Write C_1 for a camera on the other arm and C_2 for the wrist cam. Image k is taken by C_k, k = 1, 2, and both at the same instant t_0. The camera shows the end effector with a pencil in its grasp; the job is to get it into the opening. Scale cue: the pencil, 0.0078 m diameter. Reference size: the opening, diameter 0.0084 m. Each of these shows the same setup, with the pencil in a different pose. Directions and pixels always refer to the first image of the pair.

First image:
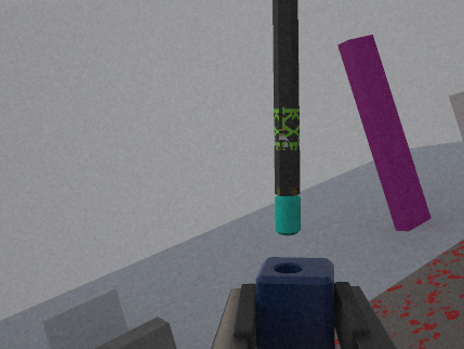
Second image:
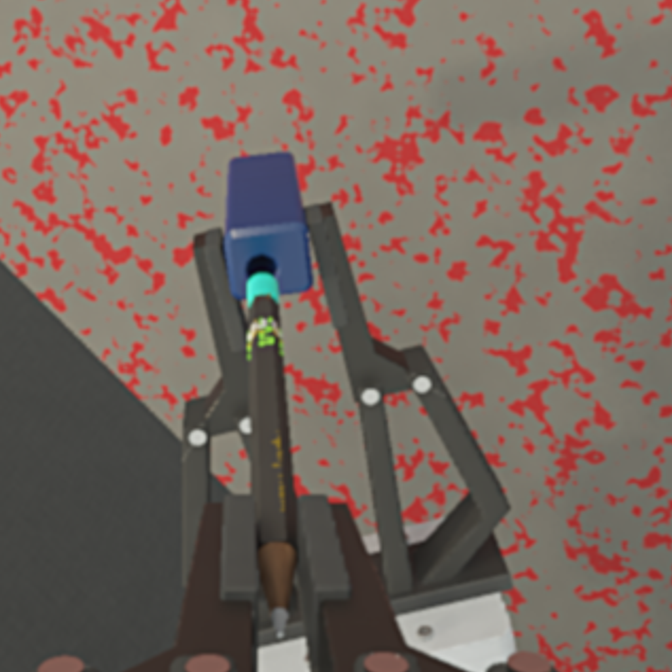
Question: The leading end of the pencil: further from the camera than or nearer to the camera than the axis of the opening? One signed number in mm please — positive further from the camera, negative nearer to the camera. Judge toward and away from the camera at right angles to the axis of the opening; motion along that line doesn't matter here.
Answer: 0.0

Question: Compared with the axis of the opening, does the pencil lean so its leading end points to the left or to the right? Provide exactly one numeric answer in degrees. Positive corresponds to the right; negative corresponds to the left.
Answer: 0
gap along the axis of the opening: 10.4 mm

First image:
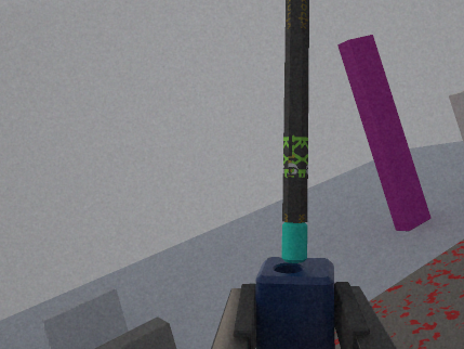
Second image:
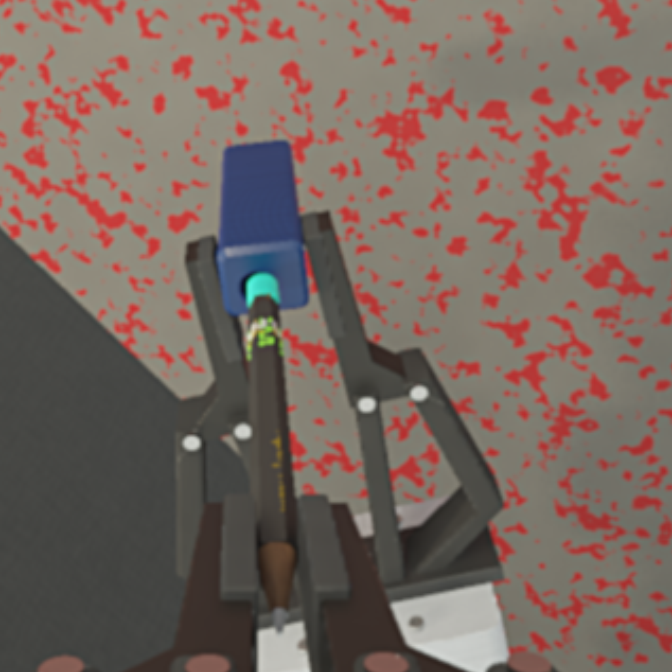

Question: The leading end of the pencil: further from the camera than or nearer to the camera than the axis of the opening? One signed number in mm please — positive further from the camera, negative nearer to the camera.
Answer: 1.1

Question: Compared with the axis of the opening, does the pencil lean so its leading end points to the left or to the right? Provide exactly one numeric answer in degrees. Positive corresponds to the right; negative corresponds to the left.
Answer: -1
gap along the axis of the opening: 1.6 mm

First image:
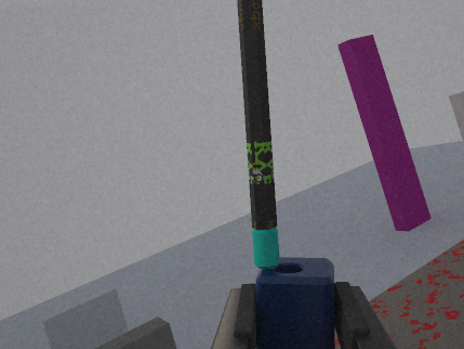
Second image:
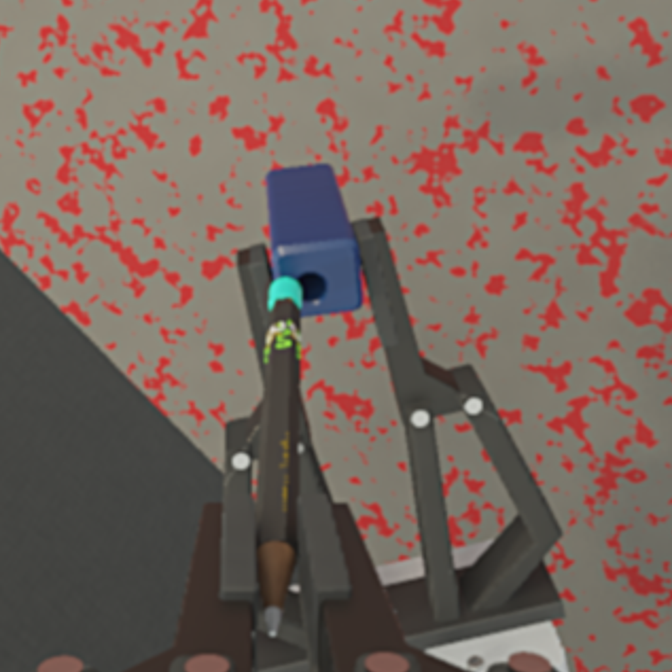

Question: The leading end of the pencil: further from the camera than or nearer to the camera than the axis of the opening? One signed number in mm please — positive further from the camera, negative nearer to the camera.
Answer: 1.1

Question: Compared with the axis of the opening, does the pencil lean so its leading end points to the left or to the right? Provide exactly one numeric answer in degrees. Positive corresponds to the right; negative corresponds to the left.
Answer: 3
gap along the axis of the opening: 0.3 mm

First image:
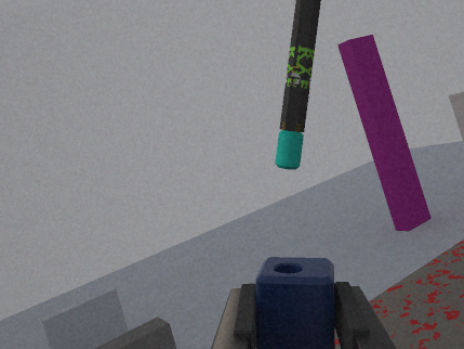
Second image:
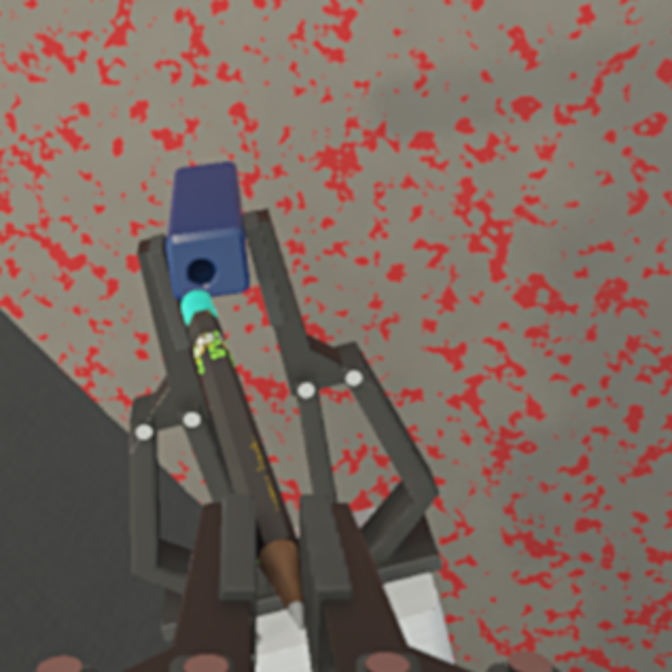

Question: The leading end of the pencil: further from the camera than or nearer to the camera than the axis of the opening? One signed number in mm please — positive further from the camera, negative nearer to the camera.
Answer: 4.2

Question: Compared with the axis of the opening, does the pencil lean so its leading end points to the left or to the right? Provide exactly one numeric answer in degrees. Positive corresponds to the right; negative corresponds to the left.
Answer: -8
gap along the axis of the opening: 29.3 mm

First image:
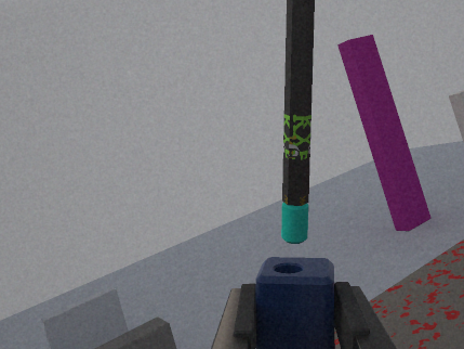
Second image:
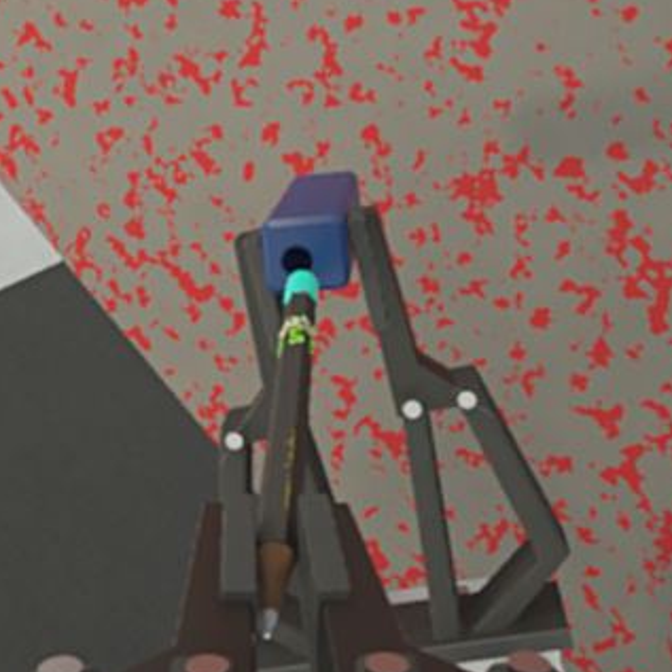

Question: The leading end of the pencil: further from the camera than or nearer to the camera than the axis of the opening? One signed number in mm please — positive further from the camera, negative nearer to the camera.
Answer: -3.4

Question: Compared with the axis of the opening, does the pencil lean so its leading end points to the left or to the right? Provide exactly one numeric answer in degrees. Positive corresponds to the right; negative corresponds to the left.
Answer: -2
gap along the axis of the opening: 9.3 mm
